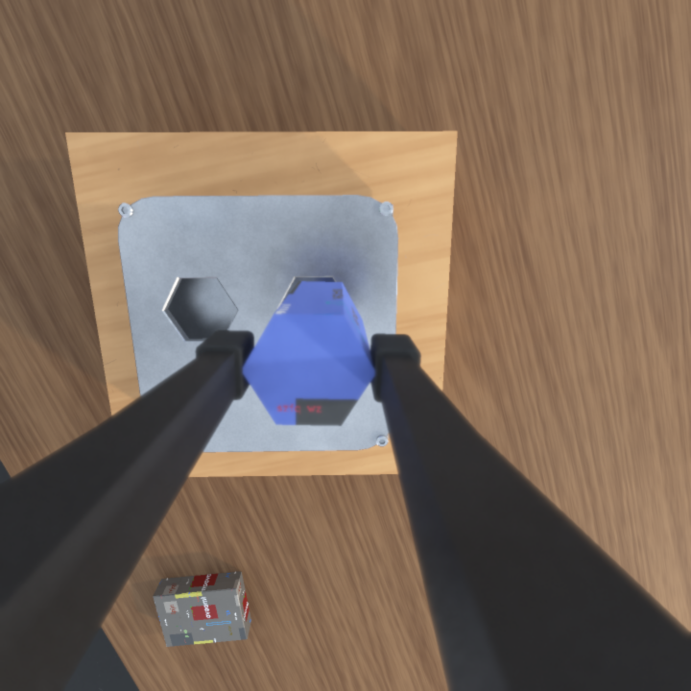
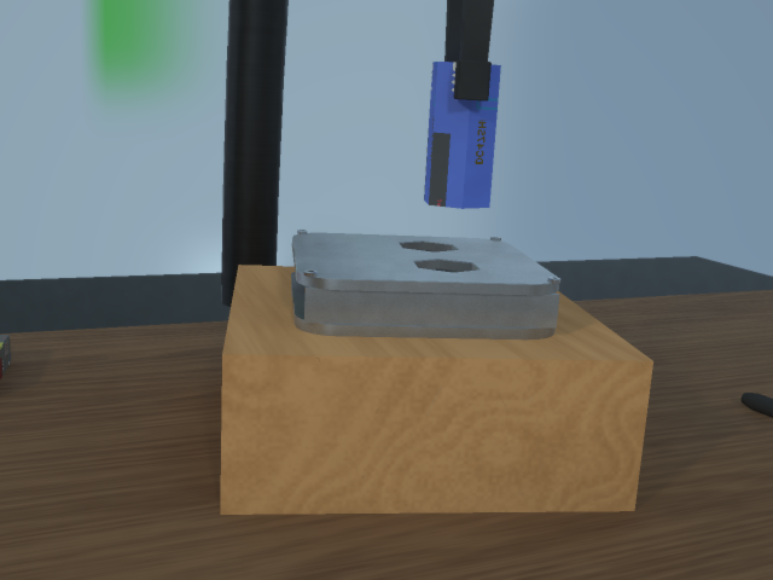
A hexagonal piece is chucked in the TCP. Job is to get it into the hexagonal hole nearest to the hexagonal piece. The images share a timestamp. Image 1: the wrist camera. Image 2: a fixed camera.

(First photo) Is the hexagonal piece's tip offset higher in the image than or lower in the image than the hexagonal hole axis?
Higher
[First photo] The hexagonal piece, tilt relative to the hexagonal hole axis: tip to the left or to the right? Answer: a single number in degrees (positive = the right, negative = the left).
0
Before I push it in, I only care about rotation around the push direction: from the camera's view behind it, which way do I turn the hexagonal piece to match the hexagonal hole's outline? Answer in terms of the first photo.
Counterclockwise
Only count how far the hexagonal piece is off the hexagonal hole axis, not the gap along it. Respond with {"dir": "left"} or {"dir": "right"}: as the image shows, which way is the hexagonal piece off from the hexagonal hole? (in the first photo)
{"dir": "right"}
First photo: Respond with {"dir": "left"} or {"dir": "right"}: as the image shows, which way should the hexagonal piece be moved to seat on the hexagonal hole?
{"dir": "left"}
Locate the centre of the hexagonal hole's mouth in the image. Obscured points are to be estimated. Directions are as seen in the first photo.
[314, 309]
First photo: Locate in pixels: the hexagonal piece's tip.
[320, 318]
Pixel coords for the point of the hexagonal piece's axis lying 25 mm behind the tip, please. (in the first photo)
[316, 334]
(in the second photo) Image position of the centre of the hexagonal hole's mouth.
[446, 265]
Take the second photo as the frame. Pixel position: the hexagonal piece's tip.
[456, 204]
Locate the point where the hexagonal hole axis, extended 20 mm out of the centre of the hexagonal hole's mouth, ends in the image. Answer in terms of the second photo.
[449, 221]
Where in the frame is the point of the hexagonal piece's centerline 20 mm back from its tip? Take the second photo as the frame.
[459, 158]
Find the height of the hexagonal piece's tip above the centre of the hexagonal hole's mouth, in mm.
28.6 mm
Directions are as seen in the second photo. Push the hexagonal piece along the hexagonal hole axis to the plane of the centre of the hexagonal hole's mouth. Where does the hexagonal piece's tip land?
[451, 266]
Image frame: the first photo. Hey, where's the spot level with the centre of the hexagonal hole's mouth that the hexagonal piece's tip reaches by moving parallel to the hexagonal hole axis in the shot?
[322, 305]
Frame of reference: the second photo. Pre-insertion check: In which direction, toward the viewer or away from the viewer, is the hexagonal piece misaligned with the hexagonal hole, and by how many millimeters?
Toward the viewer, 3.2 mm
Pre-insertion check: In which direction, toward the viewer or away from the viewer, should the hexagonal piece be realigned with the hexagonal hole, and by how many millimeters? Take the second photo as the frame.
Away from the viewer, 3.2 mm
